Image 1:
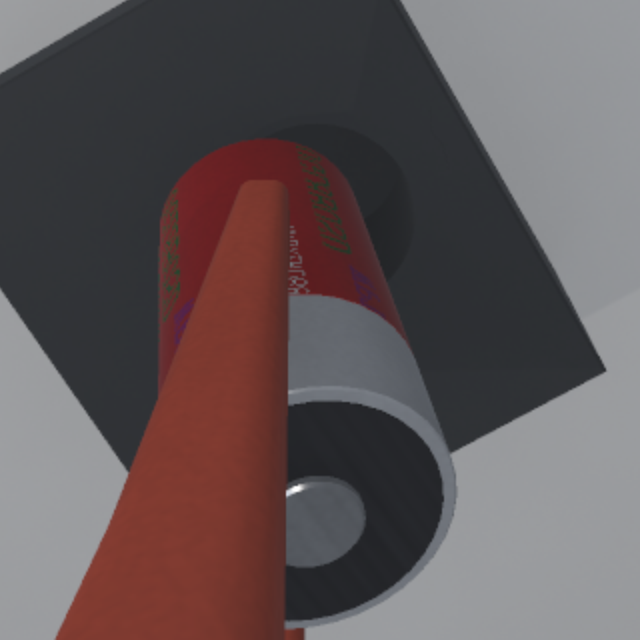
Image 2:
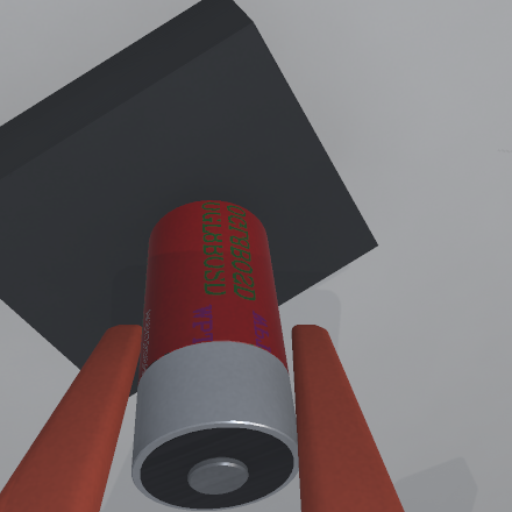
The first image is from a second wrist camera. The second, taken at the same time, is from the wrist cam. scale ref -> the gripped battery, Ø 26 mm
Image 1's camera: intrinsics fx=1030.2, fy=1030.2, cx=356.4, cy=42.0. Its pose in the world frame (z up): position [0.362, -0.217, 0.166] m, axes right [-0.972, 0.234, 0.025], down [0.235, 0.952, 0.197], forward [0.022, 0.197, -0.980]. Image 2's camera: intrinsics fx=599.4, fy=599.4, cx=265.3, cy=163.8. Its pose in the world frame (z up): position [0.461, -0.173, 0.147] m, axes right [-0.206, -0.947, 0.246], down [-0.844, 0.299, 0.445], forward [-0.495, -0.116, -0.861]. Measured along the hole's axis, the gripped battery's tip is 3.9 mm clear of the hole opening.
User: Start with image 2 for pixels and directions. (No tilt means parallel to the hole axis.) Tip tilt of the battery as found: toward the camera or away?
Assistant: As found, the tip is tilted 7° toward the camera.

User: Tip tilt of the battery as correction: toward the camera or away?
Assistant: As correction, the tip should be tilted 7° away from the camera.

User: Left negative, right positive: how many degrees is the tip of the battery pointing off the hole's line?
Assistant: 9°

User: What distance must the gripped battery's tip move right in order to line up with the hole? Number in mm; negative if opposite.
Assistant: -2

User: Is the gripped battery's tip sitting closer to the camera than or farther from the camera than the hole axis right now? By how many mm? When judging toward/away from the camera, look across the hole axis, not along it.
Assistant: 7 mm closer

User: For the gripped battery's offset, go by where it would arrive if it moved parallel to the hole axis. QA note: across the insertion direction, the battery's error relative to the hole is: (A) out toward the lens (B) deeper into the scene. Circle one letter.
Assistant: A

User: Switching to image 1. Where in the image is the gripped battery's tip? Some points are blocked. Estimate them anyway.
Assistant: (260, 228)

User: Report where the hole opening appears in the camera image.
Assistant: (316, 218)

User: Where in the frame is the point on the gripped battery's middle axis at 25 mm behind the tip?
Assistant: (280, 342)

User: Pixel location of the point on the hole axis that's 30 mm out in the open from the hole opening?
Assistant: (313, 321)

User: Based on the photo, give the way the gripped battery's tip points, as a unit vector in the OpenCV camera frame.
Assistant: [-0.17, -0.33, 0.93]

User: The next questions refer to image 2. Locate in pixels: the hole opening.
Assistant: (205, 262)

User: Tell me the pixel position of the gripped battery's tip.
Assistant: (208, 245)

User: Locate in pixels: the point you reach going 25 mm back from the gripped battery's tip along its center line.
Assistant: (212, 337)

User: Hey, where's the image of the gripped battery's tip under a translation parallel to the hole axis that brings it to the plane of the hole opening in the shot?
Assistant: (205, 235)

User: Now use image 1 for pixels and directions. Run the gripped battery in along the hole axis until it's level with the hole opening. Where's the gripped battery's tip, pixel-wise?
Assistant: (262, 217)
